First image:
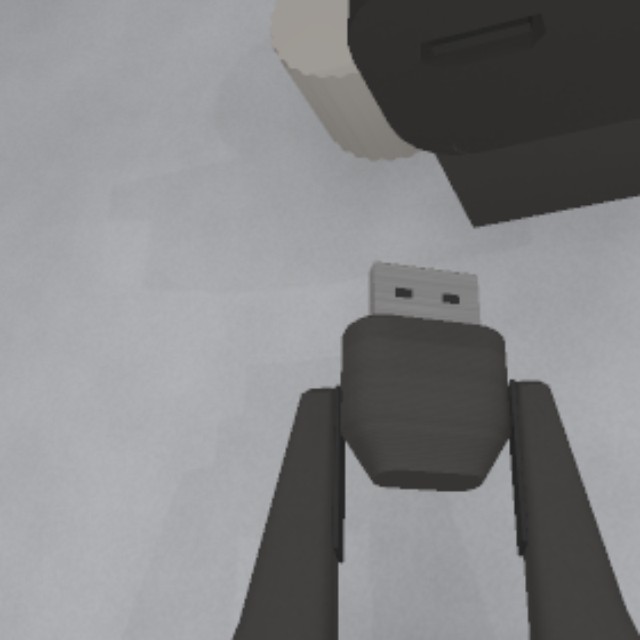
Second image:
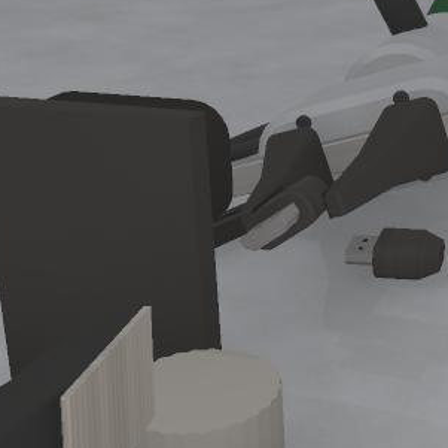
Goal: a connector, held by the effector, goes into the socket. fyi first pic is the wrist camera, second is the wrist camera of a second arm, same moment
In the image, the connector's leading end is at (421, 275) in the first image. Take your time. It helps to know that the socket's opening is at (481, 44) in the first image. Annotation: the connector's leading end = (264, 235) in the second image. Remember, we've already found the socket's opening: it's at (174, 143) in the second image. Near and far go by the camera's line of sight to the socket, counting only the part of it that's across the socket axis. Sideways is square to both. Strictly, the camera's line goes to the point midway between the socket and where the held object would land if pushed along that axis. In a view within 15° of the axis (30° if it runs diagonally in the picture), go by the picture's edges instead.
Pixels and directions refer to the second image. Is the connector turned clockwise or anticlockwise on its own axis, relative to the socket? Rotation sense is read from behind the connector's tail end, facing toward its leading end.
Clockwise

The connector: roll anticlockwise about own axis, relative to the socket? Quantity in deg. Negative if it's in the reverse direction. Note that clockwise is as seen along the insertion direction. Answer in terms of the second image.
-35.2
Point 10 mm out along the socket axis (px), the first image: (486, 116)
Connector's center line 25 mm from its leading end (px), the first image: (427, 456)
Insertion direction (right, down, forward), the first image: [-0.03, -0.89, 0.46]
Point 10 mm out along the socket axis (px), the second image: (195, 131)
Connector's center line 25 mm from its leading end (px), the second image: (302, 200)
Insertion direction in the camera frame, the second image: [-0.26, 0.29, -0.92]
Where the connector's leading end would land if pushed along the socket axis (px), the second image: (243, 253)
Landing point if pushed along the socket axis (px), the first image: (419, 200)
